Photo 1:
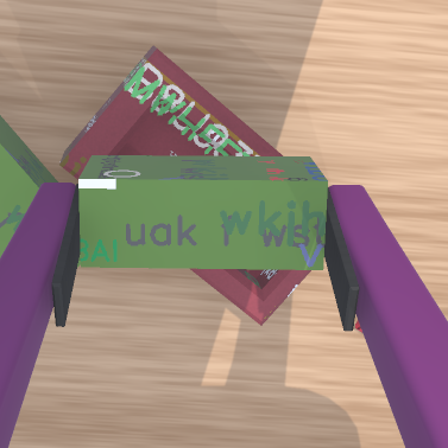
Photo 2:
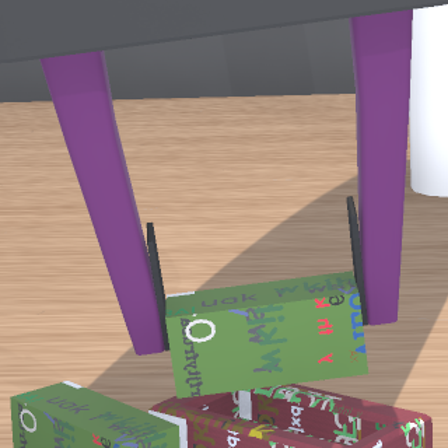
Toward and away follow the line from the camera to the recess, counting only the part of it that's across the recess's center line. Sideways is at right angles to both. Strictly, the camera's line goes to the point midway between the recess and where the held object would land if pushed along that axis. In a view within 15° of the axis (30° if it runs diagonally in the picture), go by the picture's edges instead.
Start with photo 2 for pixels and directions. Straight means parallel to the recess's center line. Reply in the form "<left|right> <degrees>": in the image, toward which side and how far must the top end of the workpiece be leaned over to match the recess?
right 5
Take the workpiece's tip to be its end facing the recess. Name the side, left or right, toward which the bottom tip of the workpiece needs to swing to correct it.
left
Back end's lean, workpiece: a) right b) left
b
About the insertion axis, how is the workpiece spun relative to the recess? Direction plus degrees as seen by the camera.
CCW 40°
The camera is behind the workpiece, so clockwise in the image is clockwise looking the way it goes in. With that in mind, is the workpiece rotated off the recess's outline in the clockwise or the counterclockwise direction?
It's rotated off in the counterclockwise direction.
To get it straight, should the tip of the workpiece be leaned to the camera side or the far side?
Lean it 2° to the camera side.
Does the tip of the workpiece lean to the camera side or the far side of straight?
It leans to the far side, by 2°.
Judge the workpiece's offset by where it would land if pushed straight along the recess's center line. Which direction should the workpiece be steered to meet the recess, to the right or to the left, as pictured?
It should be steered to the right.
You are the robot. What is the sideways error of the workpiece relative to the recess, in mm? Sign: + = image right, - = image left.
-5 mm
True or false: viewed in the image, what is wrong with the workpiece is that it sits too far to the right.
False
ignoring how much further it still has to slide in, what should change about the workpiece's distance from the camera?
make it closer
